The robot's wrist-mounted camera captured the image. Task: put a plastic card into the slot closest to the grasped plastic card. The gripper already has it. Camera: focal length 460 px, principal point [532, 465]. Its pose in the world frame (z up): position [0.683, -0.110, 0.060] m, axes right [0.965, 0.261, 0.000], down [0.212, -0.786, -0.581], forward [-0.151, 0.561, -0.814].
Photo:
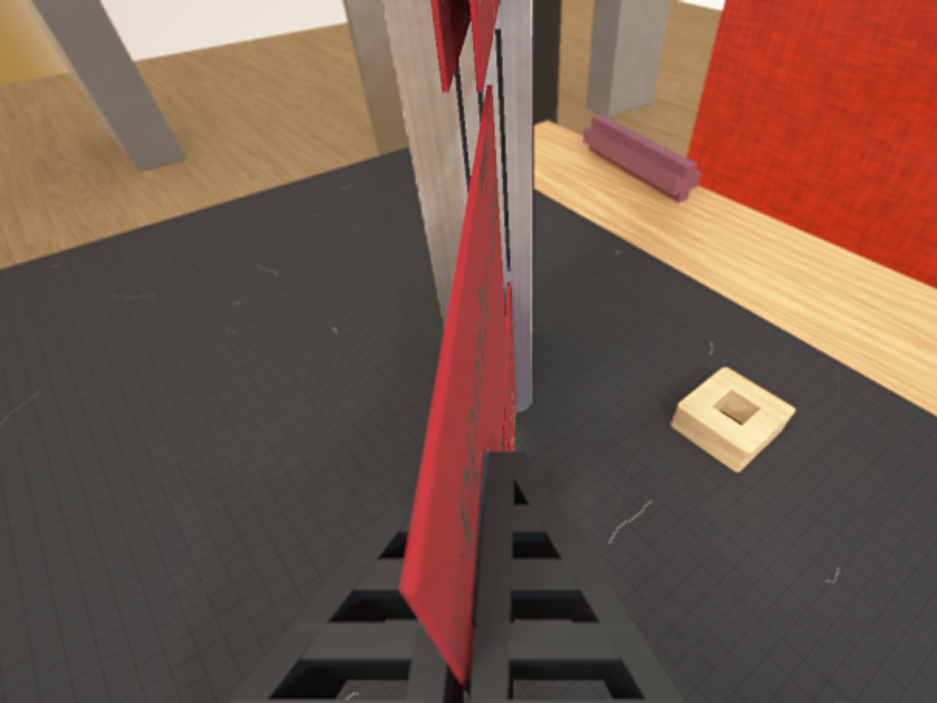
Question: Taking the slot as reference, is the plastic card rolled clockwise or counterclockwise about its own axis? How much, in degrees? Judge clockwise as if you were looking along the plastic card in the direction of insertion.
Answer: 0°
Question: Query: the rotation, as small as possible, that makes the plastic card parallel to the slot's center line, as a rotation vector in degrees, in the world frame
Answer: [0, 0, 0]
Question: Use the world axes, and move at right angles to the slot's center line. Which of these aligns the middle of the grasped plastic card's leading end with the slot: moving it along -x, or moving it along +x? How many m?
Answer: 0.0001 m -x
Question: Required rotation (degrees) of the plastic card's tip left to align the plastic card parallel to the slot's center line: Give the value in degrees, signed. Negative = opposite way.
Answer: 0
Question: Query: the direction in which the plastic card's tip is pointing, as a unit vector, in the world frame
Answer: [-0.26, 0.97, 0.00]
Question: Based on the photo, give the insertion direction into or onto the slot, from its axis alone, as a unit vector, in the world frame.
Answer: [-0.26, 0.97, 0.00]
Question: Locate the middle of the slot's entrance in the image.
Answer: [504, 173]
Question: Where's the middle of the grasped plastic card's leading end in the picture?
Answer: [499, 243]
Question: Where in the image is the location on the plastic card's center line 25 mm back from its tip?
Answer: [493, 317]
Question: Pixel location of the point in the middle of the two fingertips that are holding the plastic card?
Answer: [482, 471]
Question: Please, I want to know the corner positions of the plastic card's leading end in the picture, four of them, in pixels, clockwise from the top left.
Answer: [487, 94], [493, 94], [506, 340], [503, 340]
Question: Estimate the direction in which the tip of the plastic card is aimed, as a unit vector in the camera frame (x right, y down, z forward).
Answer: [0.00, -0.81, 0.58]
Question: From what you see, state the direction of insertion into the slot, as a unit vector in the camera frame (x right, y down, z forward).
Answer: [0.00, -0.81, 0.58]
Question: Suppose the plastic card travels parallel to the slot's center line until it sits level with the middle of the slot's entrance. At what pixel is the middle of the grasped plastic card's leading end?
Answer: [504, 173]
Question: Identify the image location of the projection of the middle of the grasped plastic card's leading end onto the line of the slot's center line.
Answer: [498, 243]
